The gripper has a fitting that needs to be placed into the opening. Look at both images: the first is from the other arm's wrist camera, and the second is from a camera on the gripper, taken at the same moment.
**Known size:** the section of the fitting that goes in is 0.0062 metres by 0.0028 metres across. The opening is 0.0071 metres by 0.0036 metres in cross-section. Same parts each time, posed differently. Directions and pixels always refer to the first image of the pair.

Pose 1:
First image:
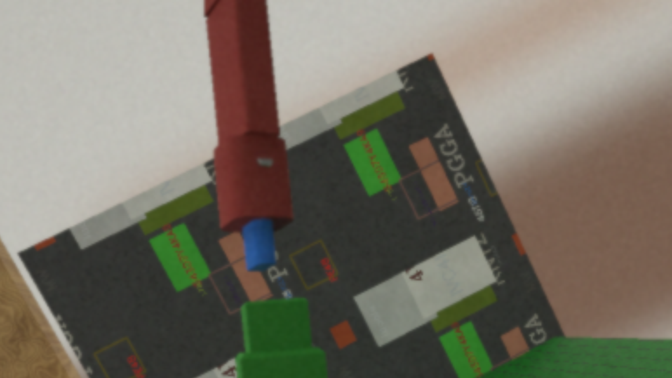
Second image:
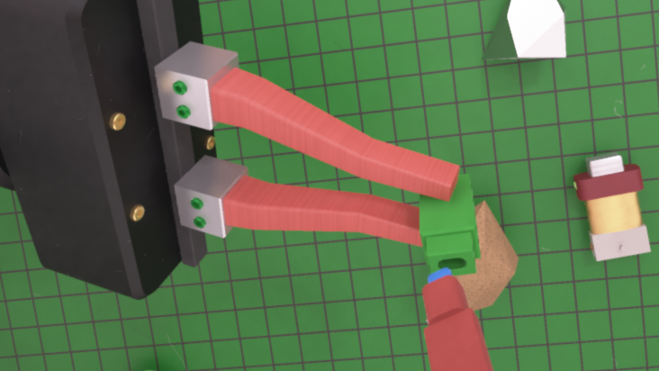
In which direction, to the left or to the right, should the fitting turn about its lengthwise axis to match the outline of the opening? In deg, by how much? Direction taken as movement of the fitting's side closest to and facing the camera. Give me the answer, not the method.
left, 17°
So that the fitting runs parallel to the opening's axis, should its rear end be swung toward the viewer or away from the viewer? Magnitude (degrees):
toward, 8°
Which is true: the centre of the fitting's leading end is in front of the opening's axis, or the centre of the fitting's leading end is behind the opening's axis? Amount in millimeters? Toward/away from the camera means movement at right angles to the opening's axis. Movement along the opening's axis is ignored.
in front, 3.2 mm
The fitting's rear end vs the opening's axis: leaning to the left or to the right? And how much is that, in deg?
0°
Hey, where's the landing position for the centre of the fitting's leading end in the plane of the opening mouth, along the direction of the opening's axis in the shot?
[264, 300]

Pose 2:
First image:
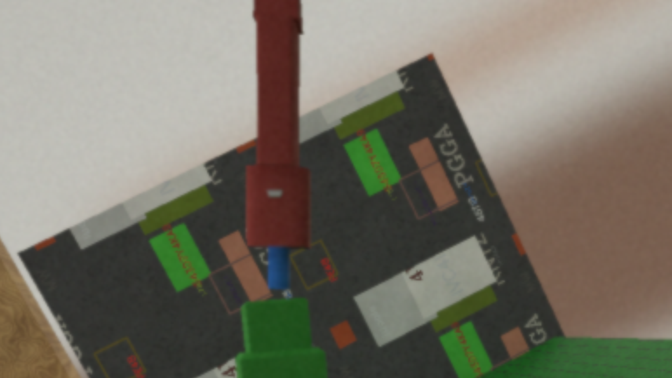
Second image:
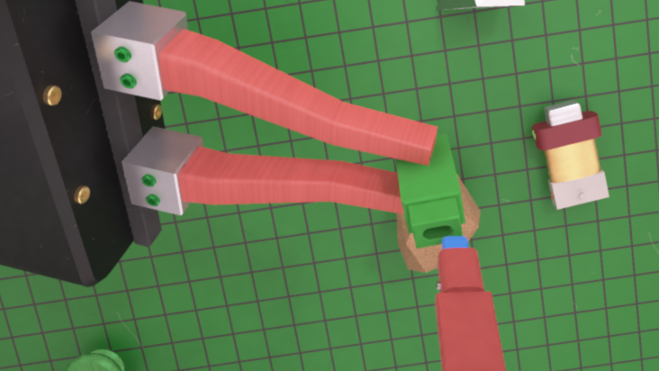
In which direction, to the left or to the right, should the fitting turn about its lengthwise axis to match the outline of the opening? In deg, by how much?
right, 11°
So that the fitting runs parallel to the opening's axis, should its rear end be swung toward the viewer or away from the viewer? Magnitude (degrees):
away, 2°
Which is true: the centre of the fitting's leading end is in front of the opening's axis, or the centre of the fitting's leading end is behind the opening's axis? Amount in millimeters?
behind, 3.7 mm
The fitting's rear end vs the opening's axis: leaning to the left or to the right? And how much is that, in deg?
right, 6°
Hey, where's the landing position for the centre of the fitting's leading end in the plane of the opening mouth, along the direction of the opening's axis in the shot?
[280, 301]

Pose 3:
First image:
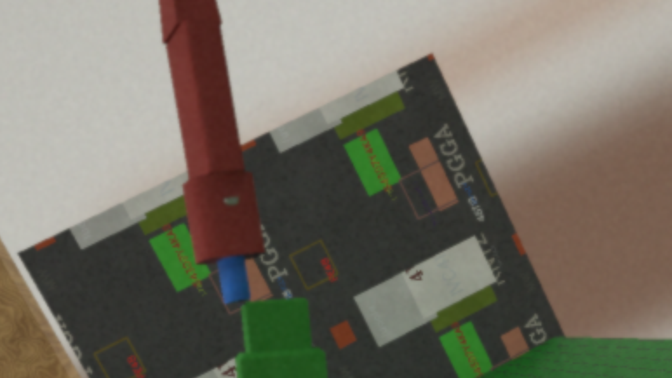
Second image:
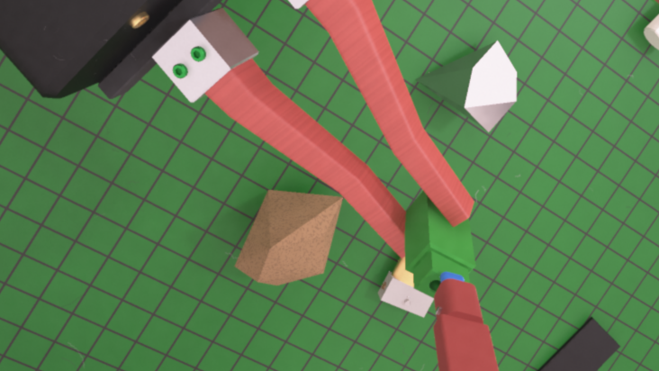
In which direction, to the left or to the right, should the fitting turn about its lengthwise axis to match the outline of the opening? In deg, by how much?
left, 13°
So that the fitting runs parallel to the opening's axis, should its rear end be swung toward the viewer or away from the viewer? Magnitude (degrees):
toward, 1°
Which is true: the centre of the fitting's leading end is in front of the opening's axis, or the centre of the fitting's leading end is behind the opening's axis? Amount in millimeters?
in front, 0.8 mm
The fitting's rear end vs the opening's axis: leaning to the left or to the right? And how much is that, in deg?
left, 4°
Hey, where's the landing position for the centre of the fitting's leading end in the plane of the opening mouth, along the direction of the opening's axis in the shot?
[238, 303]

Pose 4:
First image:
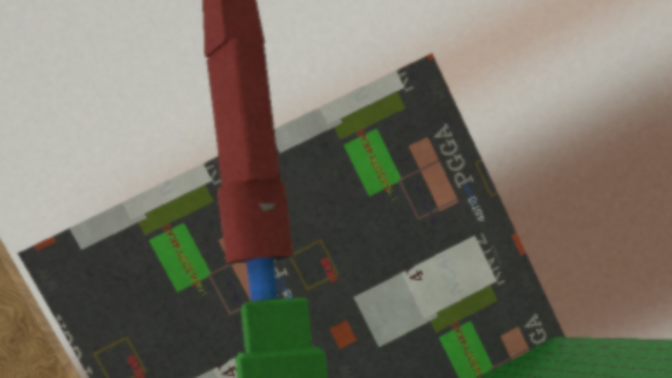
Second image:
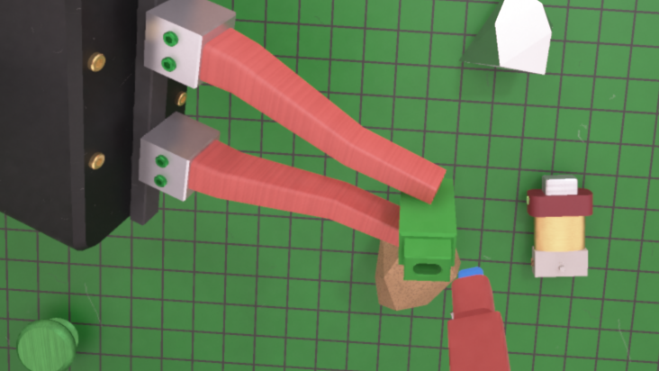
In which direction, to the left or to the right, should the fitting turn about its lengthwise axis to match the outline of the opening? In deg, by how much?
left, 17°
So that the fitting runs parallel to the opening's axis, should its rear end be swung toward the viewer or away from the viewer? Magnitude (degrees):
0°
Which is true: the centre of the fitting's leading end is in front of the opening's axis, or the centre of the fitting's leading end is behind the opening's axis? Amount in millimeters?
behind, 10.5 mm
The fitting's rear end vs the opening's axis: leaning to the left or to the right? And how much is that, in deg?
left, 1°
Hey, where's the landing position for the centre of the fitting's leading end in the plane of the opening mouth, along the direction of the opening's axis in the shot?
[265, 304]
